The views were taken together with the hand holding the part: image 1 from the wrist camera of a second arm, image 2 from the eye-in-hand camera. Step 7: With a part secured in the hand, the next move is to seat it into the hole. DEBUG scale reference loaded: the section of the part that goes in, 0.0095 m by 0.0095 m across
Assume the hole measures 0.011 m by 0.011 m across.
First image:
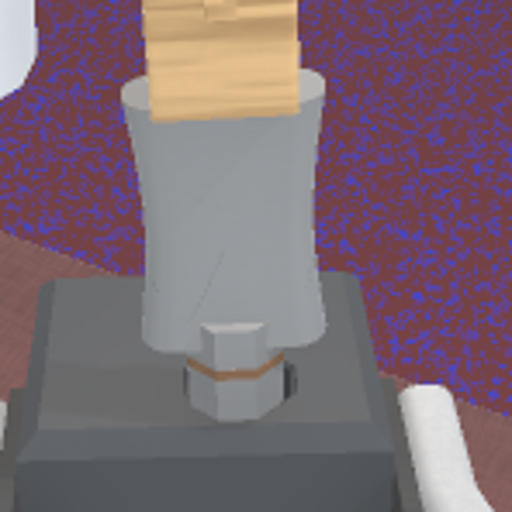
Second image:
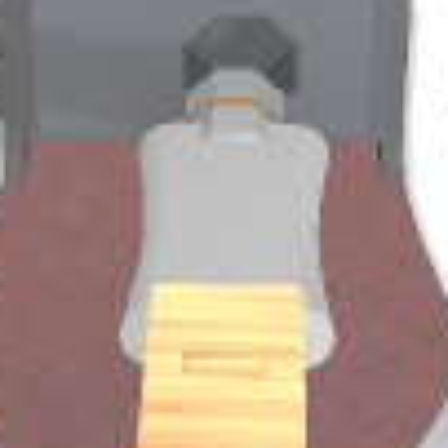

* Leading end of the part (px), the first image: [236, 392]
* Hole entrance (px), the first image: [240, 380]
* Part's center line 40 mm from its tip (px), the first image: [220, 32]
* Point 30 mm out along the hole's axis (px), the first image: [238, 118]
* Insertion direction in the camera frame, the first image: [0.02, 0.85, 0.53]
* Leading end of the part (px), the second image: [235, 106]
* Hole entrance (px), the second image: [241, 67]
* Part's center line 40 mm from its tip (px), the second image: [225, 381]
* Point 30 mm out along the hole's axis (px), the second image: [244, 242]
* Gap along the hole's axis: 1.1 mm
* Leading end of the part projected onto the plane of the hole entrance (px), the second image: [235, 100]
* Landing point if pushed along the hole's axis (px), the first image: [236, 401]
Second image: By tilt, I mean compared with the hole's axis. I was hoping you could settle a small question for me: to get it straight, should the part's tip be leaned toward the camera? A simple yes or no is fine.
No
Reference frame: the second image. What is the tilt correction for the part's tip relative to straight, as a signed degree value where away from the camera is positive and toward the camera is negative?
+3°
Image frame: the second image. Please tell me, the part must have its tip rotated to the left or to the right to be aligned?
To the left.
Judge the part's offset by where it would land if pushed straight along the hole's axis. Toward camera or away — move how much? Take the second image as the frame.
3.9 mm toward the camera.
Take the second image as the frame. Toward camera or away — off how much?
3.9 mm away from the camera.
